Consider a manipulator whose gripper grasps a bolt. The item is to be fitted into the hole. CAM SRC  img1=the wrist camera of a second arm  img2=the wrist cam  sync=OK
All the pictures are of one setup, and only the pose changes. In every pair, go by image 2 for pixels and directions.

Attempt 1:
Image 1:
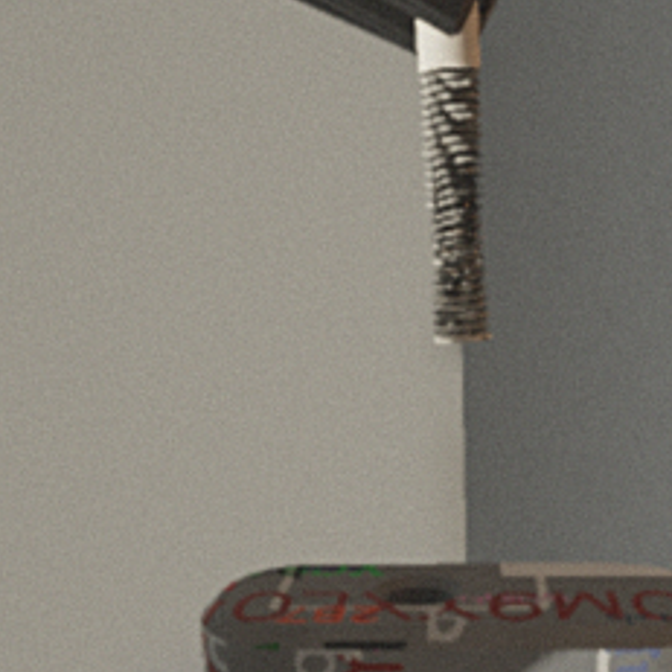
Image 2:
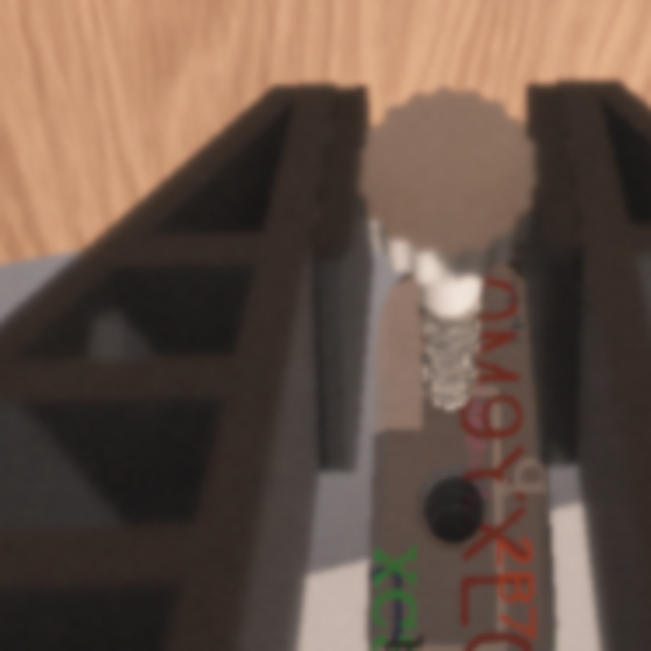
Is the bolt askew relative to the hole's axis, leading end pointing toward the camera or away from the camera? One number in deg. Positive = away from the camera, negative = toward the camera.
+3
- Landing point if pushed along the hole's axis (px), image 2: (450, 462)

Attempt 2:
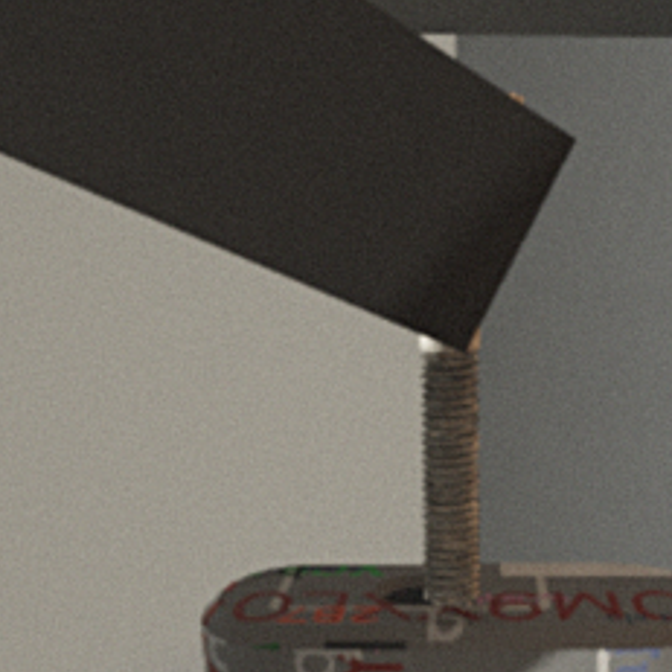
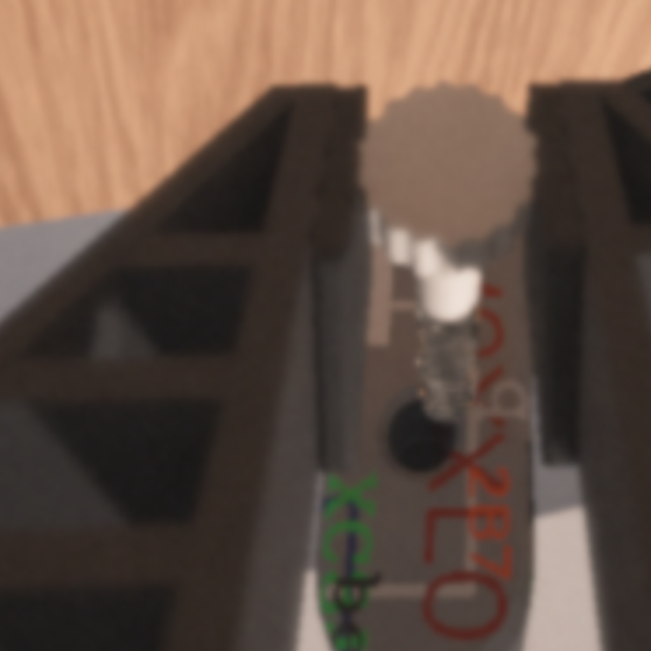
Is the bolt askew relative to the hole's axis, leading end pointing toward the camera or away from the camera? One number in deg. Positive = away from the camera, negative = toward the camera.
0
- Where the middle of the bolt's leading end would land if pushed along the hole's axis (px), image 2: (448, 394)
